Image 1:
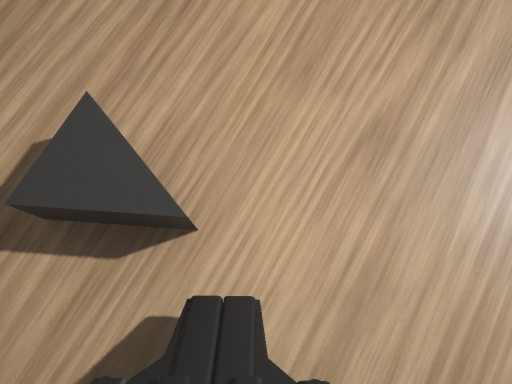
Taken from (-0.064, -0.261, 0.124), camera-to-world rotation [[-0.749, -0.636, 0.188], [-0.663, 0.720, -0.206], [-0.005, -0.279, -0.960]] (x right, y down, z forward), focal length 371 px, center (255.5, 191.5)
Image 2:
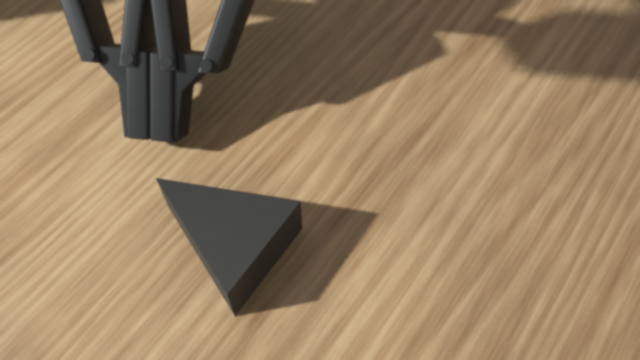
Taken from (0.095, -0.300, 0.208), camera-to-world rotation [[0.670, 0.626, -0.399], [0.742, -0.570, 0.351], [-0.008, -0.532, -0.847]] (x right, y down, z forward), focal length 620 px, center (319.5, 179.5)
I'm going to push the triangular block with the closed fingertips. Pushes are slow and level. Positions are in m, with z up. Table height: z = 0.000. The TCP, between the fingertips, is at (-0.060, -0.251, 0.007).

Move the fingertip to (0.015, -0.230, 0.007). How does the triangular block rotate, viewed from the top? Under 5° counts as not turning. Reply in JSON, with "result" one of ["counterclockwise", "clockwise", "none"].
{"result": "clockwise"}

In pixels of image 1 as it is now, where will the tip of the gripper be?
(13, 206)

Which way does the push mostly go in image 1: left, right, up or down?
left

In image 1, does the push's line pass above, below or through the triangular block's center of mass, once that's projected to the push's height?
Below it
